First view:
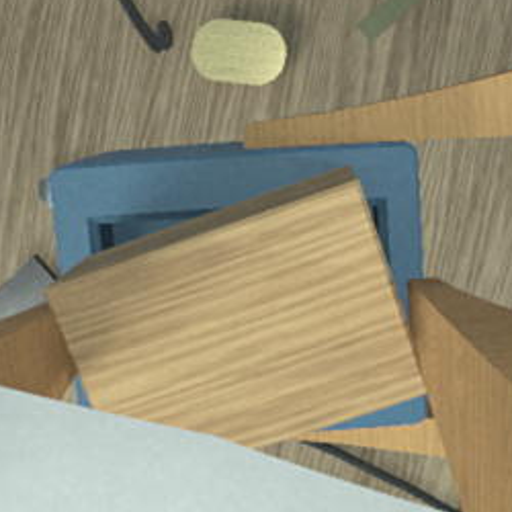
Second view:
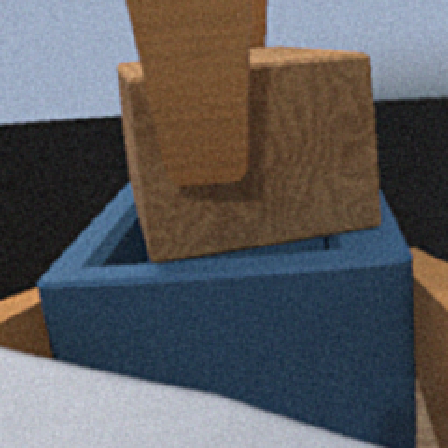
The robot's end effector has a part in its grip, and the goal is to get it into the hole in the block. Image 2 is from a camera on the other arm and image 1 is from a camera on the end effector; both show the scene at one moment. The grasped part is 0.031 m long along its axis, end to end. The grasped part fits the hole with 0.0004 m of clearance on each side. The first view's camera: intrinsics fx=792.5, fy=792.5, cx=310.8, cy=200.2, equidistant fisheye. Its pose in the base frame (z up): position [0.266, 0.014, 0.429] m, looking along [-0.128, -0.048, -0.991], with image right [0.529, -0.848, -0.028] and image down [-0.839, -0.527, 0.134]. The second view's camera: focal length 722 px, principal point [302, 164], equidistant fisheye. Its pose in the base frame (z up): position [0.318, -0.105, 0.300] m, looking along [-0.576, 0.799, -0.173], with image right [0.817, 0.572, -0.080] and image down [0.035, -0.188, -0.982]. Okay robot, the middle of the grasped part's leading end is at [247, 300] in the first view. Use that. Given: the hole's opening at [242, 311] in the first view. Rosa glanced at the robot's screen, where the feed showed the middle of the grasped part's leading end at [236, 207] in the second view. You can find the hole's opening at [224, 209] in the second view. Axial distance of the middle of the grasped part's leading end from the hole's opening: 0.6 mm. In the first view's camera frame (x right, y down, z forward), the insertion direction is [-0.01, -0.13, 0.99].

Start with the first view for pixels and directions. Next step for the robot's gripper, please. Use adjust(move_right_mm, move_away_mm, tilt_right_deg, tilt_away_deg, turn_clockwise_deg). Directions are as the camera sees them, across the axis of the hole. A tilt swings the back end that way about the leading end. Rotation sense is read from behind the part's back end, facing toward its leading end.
adjust(-0.4, 3.0, 0, 0, 16)
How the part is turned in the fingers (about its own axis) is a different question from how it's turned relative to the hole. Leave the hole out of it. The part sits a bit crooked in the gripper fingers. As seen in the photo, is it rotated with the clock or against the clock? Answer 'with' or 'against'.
against
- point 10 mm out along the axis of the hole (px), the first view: [238, 324]
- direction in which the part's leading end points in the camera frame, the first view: [-0.01, -0.13, 0.99]
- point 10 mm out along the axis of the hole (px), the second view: [219, 163]
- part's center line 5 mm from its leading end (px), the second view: [233, 184]
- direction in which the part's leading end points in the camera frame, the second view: [0.08, 0.98, 0.21]
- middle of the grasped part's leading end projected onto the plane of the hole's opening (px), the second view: [236, 210]
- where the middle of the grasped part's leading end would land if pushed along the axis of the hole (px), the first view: [248, 299]
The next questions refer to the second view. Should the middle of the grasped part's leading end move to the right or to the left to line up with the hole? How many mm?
left, 2.5 mm
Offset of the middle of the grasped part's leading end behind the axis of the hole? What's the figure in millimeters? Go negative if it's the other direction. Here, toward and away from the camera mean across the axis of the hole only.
-1.7
